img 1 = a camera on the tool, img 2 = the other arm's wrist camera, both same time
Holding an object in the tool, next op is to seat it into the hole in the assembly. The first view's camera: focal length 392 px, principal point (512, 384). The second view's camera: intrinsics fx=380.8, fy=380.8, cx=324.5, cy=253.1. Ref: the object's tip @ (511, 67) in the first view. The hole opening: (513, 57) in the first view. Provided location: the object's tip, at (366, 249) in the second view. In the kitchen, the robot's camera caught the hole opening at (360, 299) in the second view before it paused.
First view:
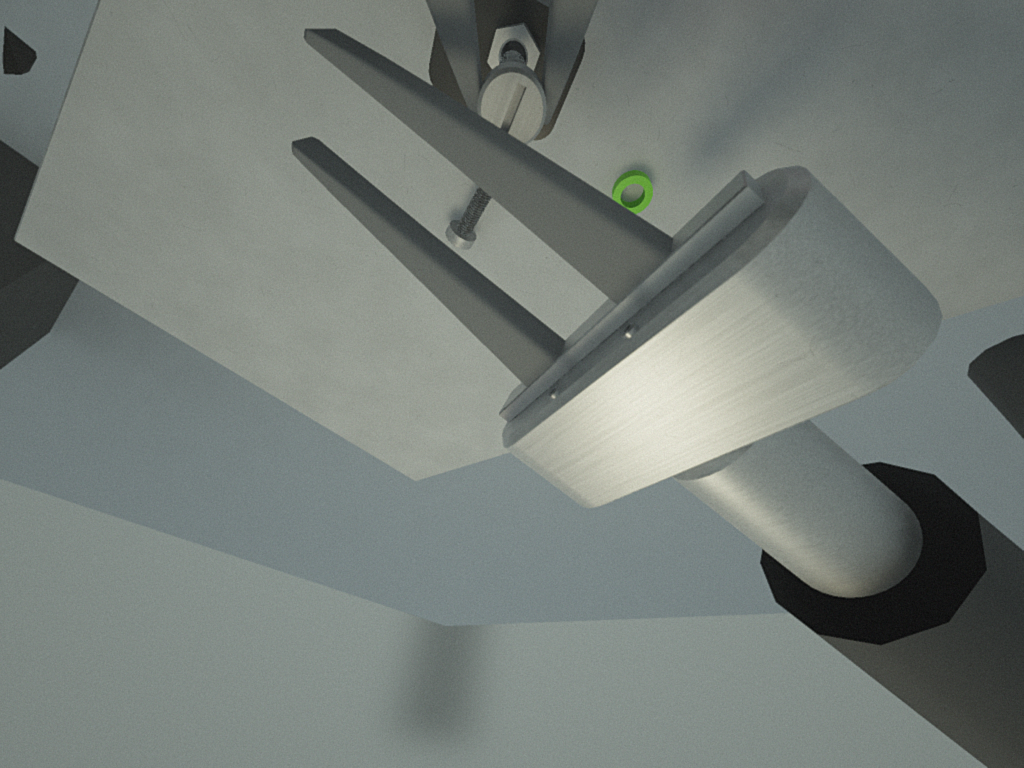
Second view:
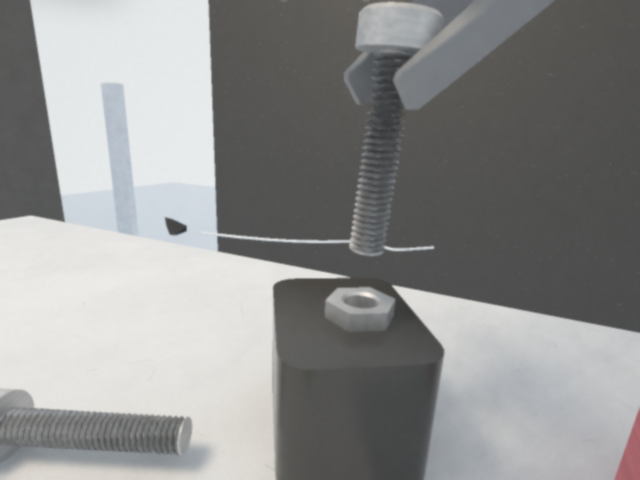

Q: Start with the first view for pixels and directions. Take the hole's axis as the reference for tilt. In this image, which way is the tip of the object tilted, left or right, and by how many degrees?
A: Left, 5 degrees
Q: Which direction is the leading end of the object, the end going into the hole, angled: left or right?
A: left
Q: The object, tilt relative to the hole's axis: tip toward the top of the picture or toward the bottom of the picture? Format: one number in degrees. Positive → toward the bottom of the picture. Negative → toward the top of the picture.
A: 0
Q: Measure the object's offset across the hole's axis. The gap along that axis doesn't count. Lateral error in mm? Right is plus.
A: 1.2 mm
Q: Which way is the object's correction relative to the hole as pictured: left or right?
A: Left
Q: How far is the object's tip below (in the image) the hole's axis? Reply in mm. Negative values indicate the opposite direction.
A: 0.3
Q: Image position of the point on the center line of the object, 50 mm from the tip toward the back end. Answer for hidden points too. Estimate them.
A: (511, 96)
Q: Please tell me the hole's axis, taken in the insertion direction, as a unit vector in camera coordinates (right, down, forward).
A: [0.10, -0.75, 0.66]
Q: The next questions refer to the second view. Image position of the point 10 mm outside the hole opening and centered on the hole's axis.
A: (363, 273)
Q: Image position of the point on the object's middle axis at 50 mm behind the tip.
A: (390, 88)
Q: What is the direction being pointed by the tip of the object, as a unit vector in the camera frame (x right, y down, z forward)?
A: [-0.10, 0.92, 0.37]
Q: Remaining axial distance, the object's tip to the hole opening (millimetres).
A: 18.9 mm
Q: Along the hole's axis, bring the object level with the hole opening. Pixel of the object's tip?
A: (362, 301)
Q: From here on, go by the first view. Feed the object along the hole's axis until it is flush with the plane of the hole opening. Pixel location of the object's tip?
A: (515, 58)
